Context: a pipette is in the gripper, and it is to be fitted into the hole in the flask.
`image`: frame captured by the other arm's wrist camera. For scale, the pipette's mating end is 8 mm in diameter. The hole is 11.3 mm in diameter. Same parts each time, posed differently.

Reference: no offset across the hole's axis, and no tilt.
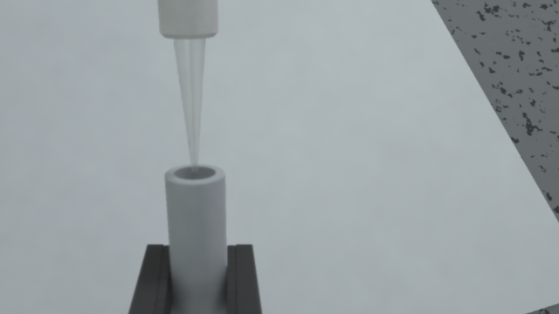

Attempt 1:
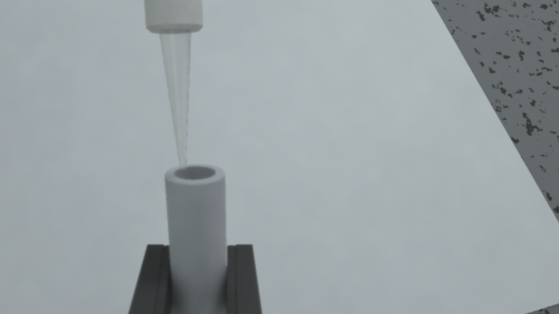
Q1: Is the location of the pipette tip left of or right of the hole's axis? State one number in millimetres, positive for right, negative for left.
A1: -3
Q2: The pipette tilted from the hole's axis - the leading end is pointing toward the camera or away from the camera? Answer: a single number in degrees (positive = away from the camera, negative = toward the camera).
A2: -11
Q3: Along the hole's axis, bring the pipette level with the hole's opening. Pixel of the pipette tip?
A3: (183,176)

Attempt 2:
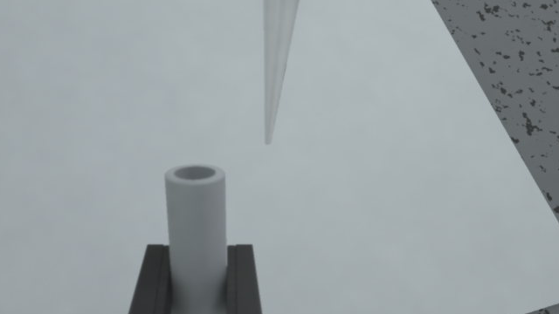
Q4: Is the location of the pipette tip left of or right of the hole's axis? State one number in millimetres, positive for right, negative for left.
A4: 19
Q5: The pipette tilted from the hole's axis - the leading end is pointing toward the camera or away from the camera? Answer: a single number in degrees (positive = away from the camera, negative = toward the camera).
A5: 6
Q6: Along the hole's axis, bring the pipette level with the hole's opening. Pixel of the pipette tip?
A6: (267,182)

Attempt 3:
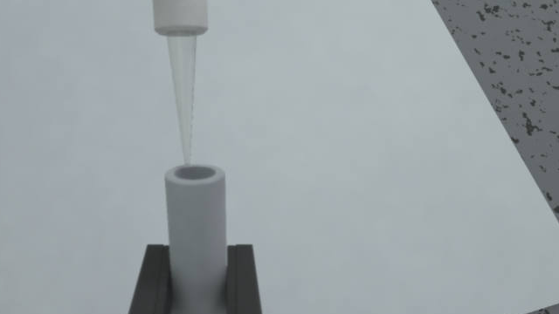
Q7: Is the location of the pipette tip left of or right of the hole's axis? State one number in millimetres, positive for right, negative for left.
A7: -2
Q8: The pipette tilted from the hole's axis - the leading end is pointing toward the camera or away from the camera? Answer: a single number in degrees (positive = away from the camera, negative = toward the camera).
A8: -13
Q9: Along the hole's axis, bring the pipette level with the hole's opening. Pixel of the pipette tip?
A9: (187,167)
